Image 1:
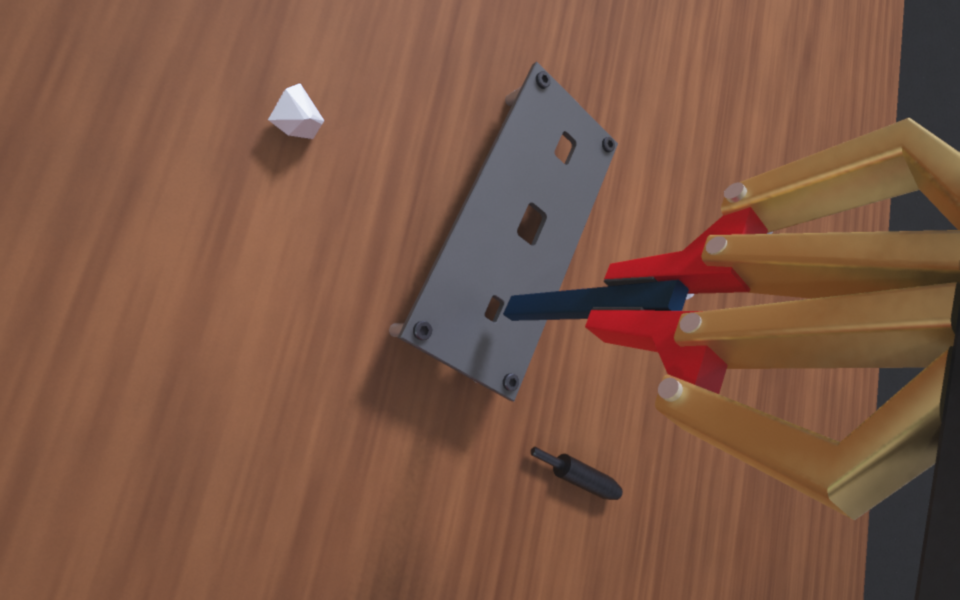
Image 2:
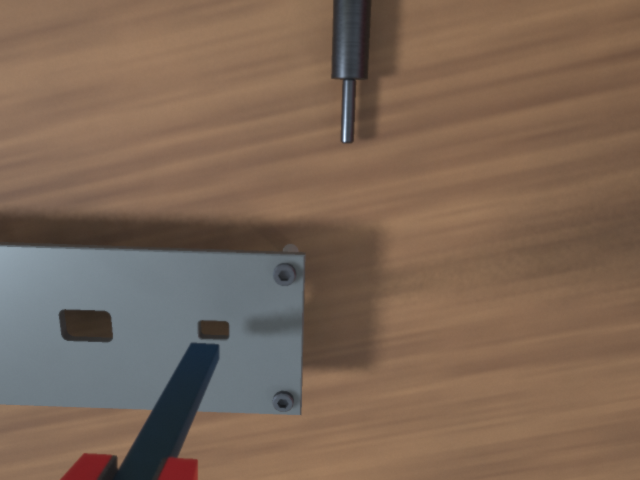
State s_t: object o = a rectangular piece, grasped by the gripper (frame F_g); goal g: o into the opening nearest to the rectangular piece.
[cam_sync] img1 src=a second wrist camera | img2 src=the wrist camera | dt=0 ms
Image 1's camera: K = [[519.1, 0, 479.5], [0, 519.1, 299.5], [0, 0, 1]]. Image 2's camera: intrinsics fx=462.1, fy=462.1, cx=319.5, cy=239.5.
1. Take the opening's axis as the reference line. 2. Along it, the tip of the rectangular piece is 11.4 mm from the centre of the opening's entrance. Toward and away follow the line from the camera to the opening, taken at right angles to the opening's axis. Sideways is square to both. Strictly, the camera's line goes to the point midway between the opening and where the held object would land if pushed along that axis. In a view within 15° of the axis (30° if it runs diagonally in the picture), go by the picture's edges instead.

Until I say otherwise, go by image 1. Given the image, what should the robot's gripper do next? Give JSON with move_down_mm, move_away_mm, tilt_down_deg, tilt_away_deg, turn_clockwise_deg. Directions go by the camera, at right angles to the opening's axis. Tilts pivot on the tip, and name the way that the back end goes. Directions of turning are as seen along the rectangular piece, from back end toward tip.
{"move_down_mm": 0.0, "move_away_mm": 0.5, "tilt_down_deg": 0, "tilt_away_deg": 1, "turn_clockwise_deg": -1}

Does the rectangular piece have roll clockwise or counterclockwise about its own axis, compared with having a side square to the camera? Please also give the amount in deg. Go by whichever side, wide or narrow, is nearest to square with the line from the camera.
Clockwise, 33°
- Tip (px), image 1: [512, 308]
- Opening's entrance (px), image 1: [494, 309]
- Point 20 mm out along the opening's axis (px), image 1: [528, 307]
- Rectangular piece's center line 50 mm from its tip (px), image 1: [622, 301]
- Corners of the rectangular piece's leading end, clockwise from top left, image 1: [511, 294], [521, 301], [512, 321], [502, 314]
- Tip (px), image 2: [204, 351]
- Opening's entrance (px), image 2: [213, 330]
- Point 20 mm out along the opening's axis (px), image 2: [195, 366]
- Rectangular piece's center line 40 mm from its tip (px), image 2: [150, 461]
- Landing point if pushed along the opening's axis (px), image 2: [214, 331]
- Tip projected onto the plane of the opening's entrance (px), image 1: [493, 309]

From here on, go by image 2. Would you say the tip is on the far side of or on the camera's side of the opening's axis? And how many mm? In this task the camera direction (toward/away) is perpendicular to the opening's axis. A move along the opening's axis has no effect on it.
Far side, 0.3 mm

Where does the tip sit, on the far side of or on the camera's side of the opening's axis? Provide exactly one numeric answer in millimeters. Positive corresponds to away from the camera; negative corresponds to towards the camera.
0.3
